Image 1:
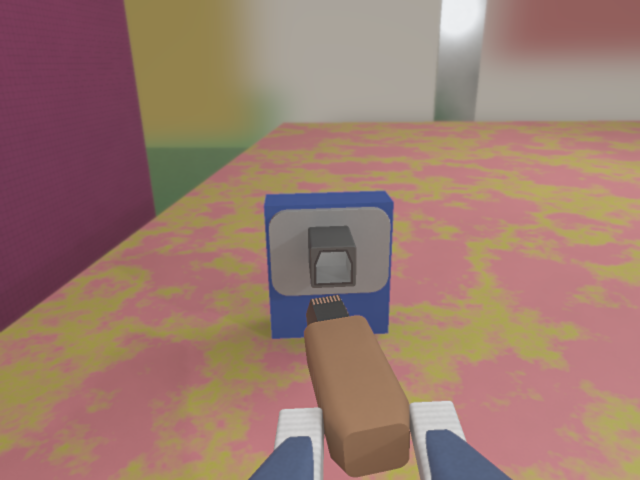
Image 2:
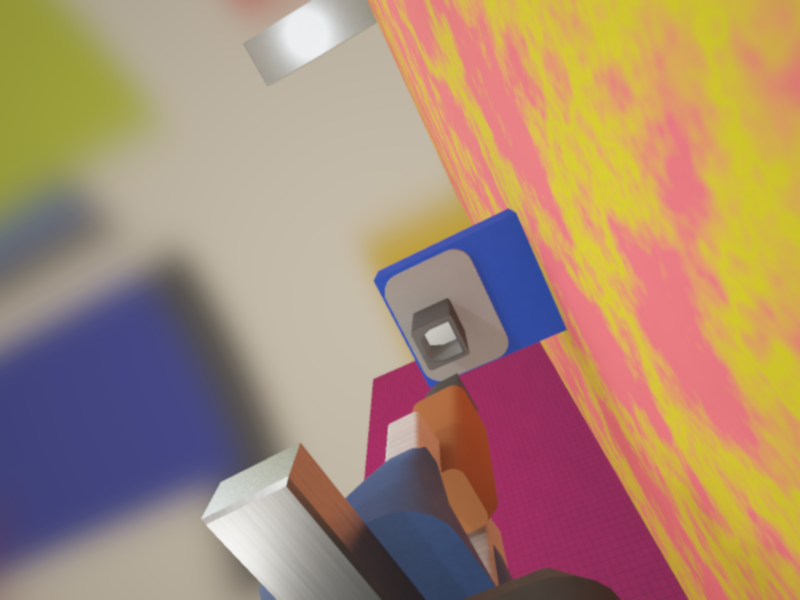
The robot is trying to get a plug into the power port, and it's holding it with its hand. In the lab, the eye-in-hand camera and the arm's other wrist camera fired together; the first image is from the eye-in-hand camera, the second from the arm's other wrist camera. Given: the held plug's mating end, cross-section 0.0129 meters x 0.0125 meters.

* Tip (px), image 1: x=326, y=313
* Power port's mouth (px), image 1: x=333, y=267
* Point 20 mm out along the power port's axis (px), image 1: x=338, y=291
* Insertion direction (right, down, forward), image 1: [-0.06, -0.35, 0.93]
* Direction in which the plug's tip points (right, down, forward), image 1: [-0.17, -0.35, 0.92]
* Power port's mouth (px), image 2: x=440, y=343
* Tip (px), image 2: x=449, y=398
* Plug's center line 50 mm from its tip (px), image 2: x=448, y=488
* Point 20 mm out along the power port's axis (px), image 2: x=441, y=364
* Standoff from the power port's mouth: 35 mm
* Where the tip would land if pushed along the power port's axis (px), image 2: x=446, y=355
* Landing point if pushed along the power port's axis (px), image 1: x=319, y=268
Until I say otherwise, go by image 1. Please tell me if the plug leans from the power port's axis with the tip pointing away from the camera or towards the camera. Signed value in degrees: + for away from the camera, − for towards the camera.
-1
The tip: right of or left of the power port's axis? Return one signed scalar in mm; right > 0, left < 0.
-5
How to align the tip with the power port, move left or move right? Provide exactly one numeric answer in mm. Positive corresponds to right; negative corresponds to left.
5
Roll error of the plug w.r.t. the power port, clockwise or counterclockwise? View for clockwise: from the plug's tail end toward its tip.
Counterclockwise
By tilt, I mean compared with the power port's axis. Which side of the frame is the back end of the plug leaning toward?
Right
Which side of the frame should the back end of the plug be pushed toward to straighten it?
Left
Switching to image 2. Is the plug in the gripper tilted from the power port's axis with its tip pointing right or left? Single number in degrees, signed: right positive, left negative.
2
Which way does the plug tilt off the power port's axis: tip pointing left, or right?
Right
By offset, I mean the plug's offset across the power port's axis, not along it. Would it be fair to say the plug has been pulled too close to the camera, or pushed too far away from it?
pushed
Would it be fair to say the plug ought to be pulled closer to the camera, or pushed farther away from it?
pulled
